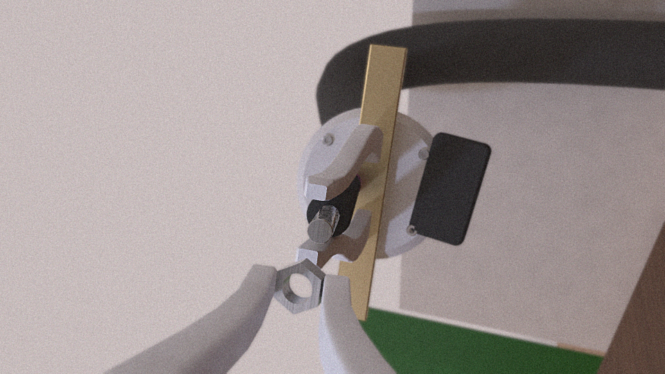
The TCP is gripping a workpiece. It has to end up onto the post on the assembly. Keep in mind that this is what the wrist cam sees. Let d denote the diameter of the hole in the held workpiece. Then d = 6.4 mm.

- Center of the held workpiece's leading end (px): x=303, y=282
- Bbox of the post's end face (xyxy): [307, 219, 332, 244]
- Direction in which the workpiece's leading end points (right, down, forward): [0.22, -0.08, 0.97]

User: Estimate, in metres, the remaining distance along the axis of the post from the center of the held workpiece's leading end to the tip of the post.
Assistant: Unclear when looking along the axis: probably 0.0000 to 0.0110 m. A side view would settle it.
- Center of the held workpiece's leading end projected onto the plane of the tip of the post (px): x=308, y=272
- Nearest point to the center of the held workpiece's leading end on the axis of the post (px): x=315, y=238

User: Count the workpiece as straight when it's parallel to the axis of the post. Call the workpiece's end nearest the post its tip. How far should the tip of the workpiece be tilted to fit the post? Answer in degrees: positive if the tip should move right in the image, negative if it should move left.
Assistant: -8°

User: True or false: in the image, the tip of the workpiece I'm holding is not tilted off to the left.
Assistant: True

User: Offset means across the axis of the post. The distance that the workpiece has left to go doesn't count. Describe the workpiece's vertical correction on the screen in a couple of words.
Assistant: Move it up

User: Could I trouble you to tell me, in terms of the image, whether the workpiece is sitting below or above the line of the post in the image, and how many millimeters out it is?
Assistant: Below, 9.6 mm

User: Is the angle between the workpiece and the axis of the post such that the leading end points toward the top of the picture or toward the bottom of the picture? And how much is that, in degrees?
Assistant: Down, 2 degrees
